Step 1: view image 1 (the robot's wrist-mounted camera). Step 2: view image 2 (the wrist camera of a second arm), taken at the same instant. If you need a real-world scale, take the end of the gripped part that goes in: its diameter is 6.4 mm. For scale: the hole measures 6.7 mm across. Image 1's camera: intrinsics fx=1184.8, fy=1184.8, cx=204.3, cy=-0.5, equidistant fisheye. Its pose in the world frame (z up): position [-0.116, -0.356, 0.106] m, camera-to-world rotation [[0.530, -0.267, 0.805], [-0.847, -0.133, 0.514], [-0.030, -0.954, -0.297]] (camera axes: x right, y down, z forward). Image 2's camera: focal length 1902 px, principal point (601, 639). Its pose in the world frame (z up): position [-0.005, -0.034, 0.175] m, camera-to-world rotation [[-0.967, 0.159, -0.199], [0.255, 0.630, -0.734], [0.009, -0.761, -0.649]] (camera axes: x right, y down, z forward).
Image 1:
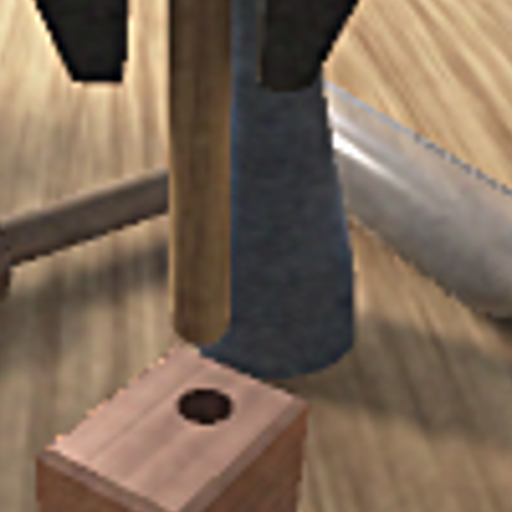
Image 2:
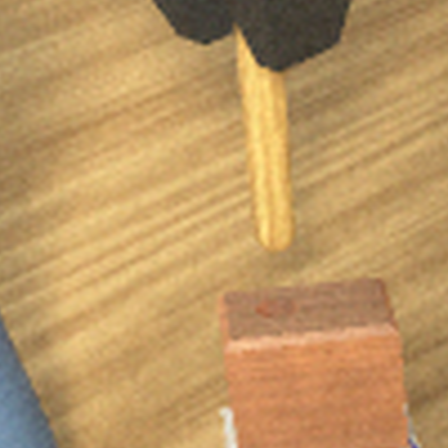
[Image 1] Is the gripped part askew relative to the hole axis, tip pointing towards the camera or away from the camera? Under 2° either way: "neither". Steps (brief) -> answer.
If it were straight, the gripped part would be seen about 54° from end-on
It's seen about 53° from end-on
Its tail end leans 54 - 53 = 1° towards the camera, so its tip points away from the camera
Final answer: neither

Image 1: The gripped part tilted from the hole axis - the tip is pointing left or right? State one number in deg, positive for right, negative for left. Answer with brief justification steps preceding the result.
Tip at (199, 340)
30 mm back along its center line: (199, 94)
If it were straight, that would be at (210, 93)
The difference has a component of 11.6 px left
At about 10.18 px/mm, that's 11.6 / 10.18 = 1.1 mm
Its tail end leans asin(1.1 / 30) = 2° that way, so its tip points right
Final answer: +2
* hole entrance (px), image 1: (205, 406)
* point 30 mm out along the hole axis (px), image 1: (216, 179)
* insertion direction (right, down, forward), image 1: [-0.04, 0.94, 0.34]
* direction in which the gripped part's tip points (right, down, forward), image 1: [0.00, 0.94, 0.35]
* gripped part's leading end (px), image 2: (275, 249)
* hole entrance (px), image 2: (276, 308)
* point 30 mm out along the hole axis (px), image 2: (254, 120)
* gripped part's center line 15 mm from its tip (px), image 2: (268, 155)
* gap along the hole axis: 9.9 mm
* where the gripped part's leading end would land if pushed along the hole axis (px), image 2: (282, 309)
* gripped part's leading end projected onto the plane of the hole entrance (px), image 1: (196, 408)

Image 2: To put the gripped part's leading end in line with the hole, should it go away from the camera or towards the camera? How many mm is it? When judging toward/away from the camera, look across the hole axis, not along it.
0.5 mm away
